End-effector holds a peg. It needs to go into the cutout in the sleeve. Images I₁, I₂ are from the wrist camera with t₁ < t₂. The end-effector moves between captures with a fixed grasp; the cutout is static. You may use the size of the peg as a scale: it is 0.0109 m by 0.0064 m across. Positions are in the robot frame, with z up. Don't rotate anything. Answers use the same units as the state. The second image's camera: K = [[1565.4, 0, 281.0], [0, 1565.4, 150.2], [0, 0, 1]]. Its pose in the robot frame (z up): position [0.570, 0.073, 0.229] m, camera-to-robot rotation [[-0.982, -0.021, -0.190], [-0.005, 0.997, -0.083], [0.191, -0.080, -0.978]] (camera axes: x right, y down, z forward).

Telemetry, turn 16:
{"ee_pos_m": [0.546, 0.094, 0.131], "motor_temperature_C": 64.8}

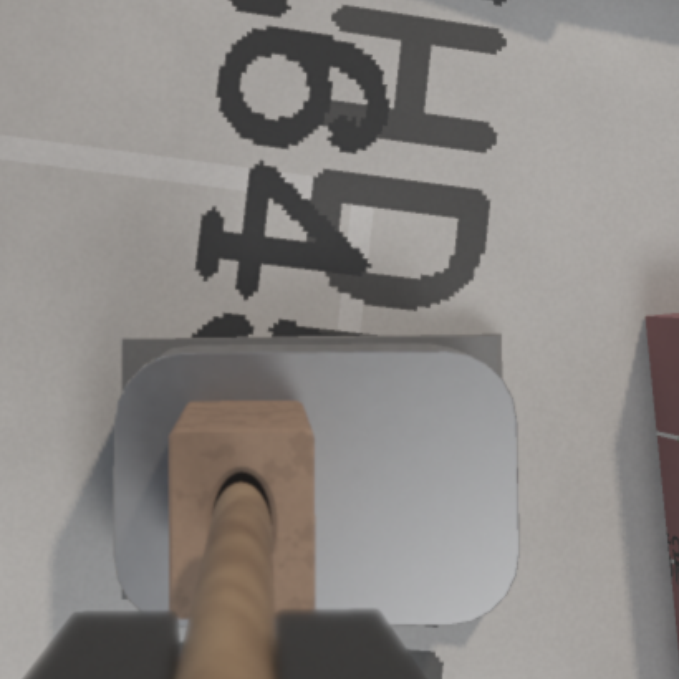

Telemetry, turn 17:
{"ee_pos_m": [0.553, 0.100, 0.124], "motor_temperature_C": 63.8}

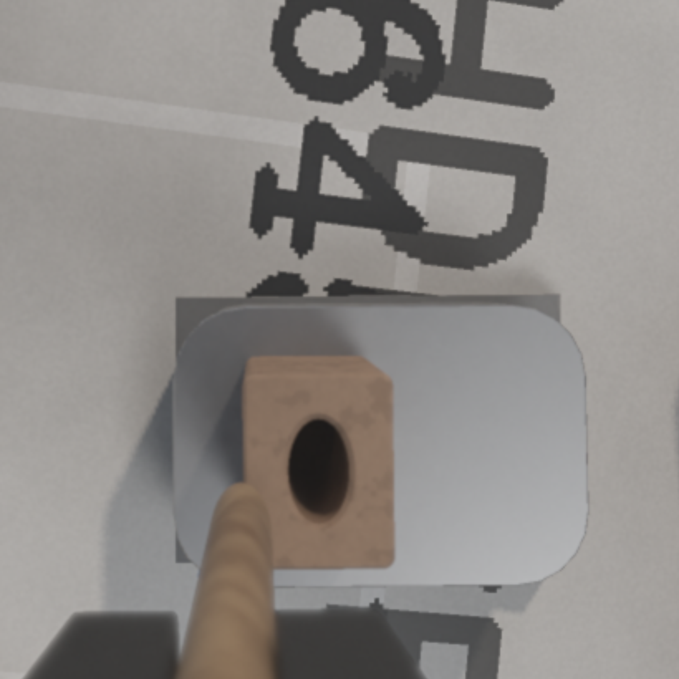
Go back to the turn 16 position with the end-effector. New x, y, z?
[0.546, 0.094, 0.131]

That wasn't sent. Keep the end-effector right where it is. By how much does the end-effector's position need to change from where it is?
[0.000, 0.000, 0.000]

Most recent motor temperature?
63.8 C
